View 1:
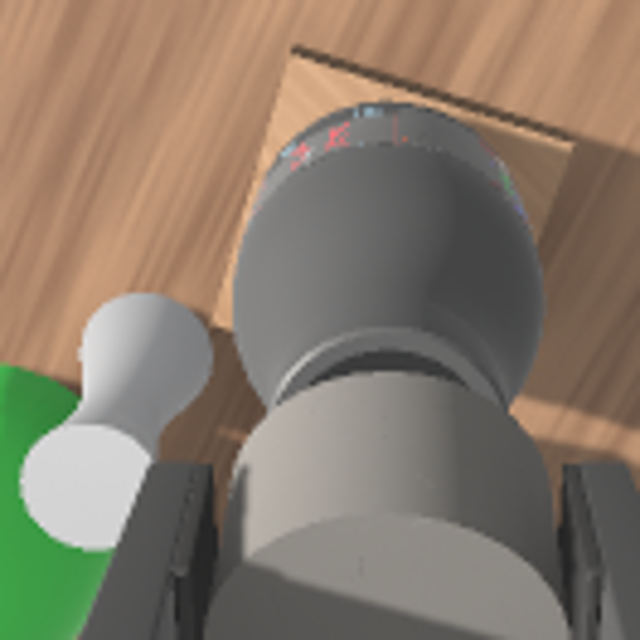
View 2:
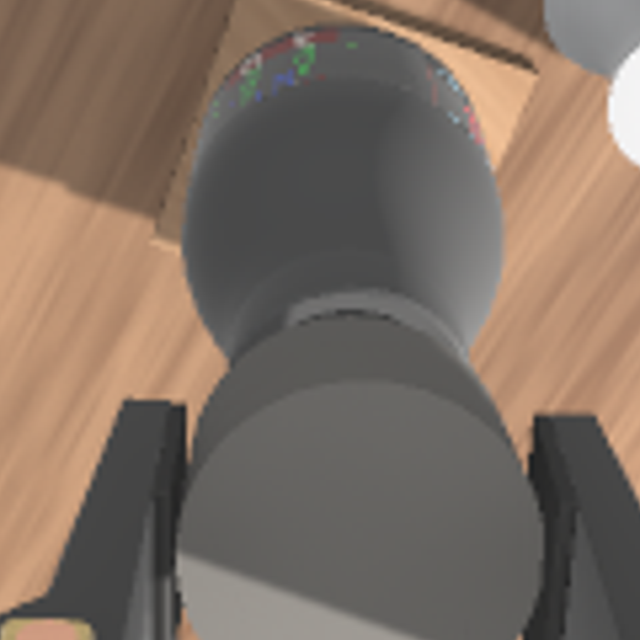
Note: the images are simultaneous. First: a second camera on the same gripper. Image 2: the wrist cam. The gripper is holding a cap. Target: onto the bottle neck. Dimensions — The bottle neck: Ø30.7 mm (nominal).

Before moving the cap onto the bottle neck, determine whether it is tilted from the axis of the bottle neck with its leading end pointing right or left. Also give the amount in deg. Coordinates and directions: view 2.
left, 2.1°

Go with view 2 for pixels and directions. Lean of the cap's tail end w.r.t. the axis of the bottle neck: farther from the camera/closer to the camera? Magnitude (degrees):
closer, 11.0°

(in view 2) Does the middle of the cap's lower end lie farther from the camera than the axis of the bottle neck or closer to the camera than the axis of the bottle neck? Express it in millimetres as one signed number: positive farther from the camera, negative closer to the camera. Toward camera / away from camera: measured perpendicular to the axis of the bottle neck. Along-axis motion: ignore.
0
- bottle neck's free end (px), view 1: (388, 444)
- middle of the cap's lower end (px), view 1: (390, 502)
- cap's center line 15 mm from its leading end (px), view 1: (388, 598)
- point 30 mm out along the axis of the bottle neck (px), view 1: (388, 579)
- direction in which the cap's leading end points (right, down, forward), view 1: [0.02, -0.53, 0.85]
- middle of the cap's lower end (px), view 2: (349, 469)
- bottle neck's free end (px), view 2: (349, 402)
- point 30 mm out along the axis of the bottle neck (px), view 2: (355, 549)
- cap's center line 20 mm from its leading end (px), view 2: (359, 545)
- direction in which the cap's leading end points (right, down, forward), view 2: [-0.03, -0.21, 0.98]
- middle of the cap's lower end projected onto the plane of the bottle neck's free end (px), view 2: (347, 403)
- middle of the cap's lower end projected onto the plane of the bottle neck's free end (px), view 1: (390, 443)

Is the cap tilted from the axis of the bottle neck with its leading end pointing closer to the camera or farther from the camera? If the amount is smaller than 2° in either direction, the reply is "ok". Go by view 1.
closer

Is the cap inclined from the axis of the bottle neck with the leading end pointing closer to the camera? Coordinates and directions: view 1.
yes
